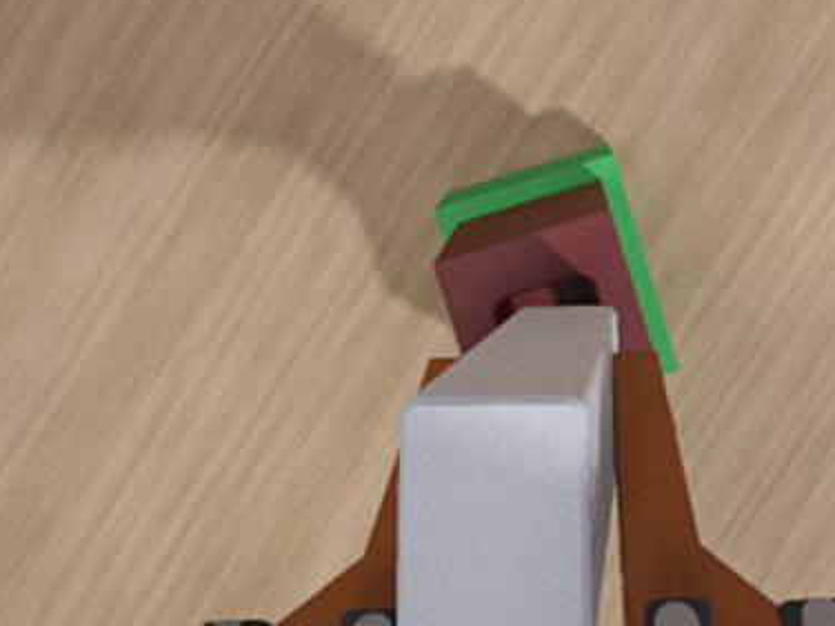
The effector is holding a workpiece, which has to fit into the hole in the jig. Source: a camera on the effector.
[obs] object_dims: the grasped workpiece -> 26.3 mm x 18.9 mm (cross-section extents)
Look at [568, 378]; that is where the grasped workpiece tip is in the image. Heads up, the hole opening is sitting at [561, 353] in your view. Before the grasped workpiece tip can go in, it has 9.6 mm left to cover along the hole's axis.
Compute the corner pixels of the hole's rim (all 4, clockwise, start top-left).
[492, 304], [589, 274], [629, 401], [533, 431]
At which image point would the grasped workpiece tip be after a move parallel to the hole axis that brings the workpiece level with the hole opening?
[568, 356]
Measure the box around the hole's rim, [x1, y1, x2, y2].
[492, 274, 629, 431]
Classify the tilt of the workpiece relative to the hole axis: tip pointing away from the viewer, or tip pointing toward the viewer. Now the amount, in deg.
12.8° away
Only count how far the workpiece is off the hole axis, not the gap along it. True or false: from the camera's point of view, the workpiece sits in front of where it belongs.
False
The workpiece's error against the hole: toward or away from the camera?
Away
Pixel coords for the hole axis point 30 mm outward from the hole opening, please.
[560, 432]
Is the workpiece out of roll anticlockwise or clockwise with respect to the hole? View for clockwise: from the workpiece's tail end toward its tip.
clockwise
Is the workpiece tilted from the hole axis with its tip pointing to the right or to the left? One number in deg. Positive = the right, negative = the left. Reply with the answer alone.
6.4
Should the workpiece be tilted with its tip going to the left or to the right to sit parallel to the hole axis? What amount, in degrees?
6.4° left
